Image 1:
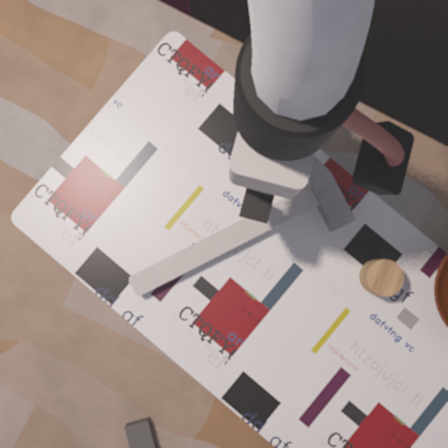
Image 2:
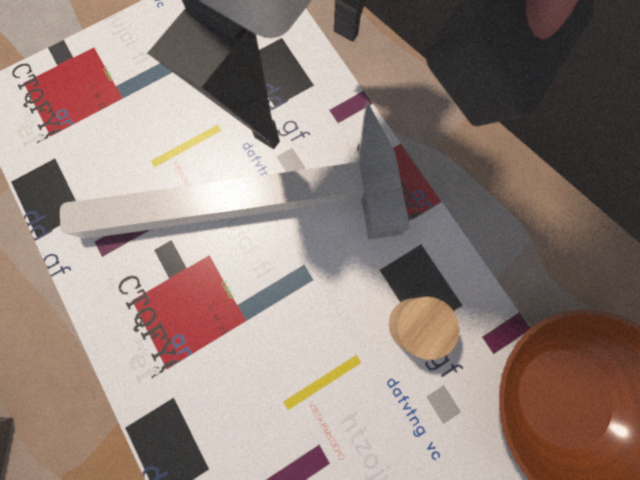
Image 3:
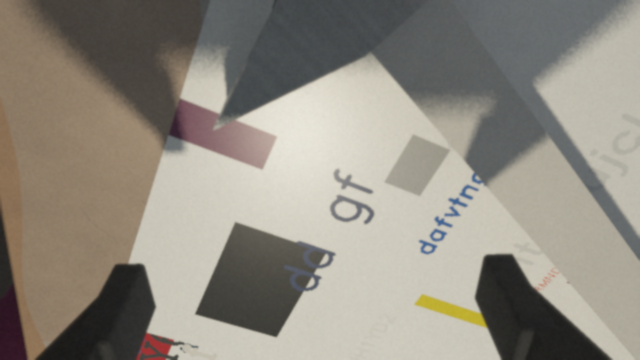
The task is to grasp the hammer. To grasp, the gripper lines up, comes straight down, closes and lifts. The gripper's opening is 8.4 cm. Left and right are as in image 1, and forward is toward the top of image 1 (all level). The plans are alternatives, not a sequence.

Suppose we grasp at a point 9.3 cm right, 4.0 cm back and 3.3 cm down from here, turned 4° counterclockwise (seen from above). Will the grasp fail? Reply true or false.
true

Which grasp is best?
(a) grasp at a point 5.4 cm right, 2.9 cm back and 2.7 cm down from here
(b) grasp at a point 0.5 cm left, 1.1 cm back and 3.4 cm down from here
(a)

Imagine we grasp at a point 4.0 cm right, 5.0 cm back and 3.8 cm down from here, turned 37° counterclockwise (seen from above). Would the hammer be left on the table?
No.
